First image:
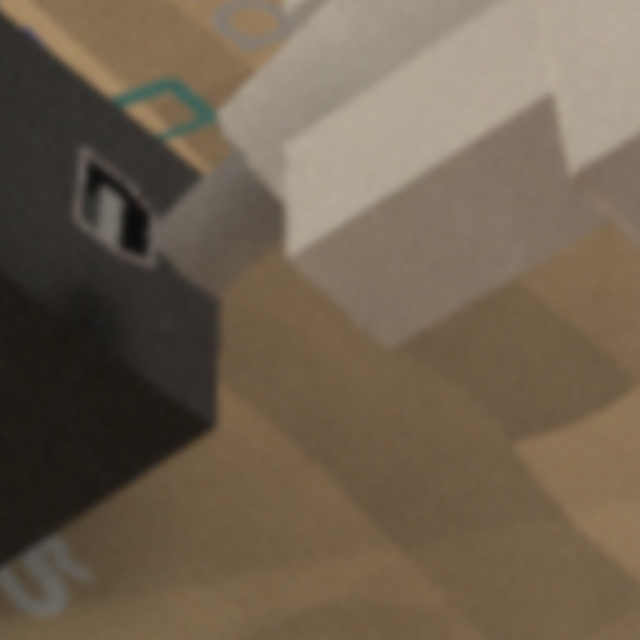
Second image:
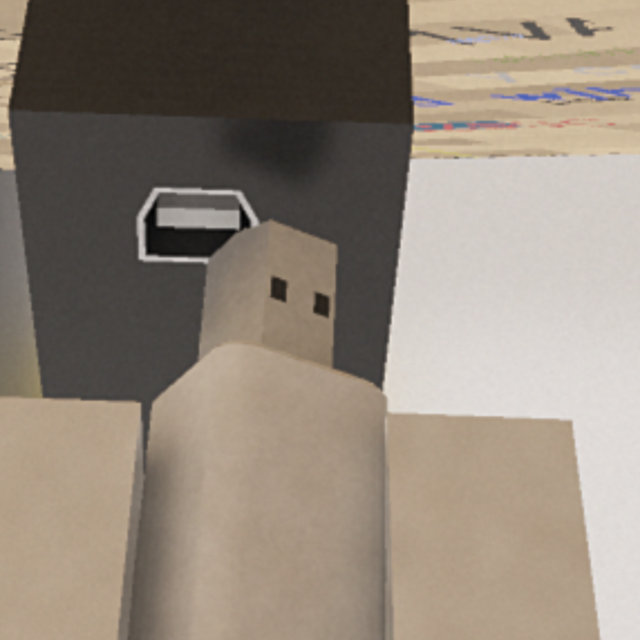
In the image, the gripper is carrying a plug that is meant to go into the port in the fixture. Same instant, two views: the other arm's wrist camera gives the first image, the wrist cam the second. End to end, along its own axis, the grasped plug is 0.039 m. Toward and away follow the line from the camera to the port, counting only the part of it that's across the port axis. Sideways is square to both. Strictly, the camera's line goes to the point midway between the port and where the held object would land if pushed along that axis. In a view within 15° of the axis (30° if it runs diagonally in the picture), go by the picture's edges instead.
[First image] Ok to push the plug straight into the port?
No. Swing the plug's tail end 6° down in the image, pivoting on its leading end. Turn it 29° counterclockwise, as seen from its tail end. Shift the plug 6.5 mm up in the image and 3.6 mm away from the camera. Then slide it straight in.
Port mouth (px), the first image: (116, 212)
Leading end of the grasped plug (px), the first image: (195, 254)
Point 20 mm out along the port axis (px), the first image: (295, 75)
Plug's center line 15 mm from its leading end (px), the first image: (321, 135)
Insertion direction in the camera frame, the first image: [-0.69, 0.52, 0.51]
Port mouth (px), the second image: (198, 226)
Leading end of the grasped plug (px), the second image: (278, 252)
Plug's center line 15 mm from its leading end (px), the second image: (266, 436)
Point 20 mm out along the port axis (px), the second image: (182, 445)
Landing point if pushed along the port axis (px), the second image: (280, 196)
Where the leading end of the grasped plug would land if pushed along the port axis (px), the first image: (146, 289)

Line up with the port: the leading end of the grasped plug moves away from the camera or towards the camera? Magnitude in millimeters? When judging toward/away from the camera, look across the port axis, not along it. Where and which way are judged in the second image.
4.0 mm away

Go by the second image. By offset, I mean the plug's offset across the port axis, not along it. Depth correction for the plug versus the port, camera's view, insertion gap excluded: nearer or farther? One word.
farther

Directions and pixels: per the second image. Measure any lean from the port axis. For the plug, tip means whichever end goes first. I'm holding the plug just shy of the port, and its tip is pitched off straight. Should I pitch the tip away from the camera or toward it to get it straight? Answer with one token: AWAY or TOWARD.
AWAY
